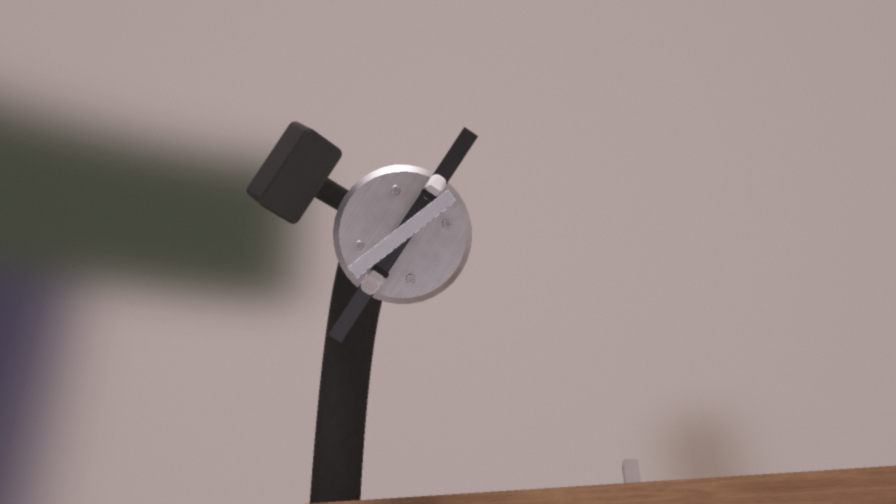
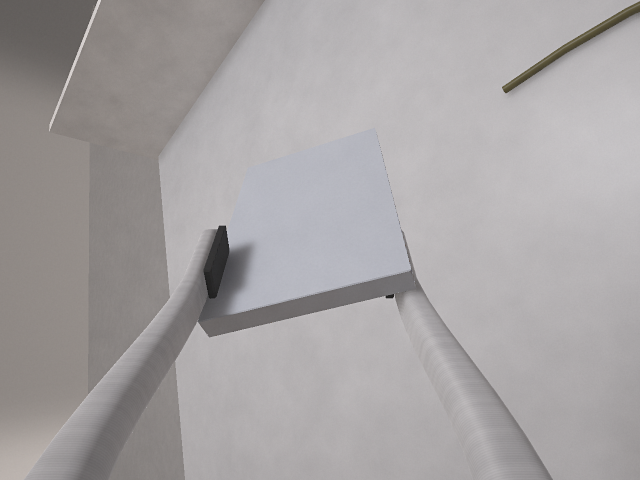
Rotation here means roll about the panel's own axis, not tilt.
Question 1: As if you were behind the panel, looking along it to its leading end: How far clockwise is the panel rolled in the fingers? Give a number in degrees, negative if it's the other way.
-19

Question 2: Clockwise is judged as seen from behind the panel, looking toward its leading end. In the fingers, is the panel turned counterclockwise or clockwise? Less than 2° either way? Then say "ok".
Counterclockwise

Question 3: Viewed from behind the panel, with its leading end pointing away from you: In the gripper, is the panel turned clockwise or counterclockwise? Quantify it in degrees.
19° counterclockwise

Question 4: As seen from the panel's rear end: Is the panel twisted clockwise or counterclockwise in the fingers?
Counterclockwise
